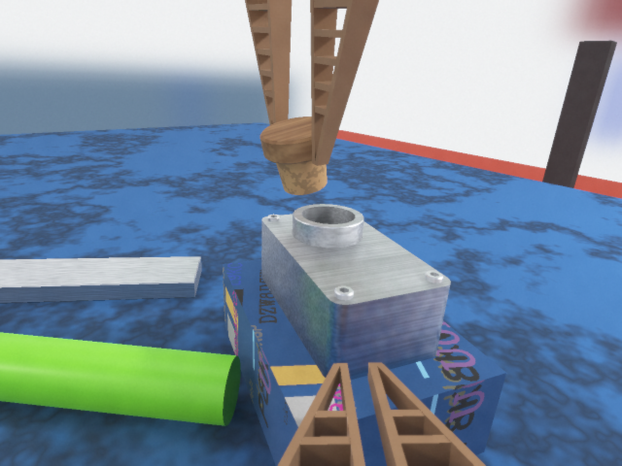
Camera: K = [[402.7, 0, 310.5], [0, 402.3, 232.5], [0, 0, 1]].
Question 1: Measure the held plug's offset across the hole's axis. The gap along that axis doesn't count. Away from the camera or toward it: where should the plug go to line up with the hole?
Toward it
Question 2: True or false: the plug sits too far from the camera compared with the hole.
True
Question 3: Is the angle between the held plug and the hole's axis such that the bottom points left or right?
right
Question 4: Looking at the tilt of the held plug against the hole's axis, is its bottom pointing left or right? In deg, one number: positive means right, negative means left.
11
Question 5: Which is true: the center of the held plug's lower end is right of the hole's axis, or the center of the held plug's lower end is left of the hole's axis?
left
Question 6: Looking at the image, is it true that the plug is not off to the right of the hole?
Yes
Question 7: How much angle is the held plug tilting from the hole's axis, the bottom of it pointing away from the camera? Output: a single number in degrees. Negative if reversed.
12
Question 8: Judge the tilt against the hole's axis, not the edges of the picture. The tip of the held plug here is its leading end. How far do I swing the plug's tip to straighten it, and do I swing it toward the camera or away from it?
12°, toward the camera
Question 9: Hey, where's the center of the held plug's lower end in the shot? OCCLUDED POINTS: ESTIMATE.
(305,184)
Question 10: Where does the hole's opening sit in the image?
(328,214)
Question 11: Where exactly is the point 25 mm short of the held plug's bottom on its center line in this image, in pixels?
(296,131)
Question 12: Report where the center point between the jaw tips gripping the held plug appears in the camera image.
(298,152)
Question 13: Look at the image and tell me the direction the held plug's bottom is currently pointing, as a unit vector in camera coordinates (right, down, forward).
[0.15, 0.83, 0.54]
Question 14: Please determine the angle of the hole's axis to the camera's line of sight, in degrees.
71°
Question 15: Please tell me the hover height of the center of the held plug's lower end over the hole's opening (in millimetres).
8.0 mm
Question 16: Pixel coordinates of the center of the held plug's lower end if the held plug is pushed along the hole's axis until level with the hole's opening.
(304,201)
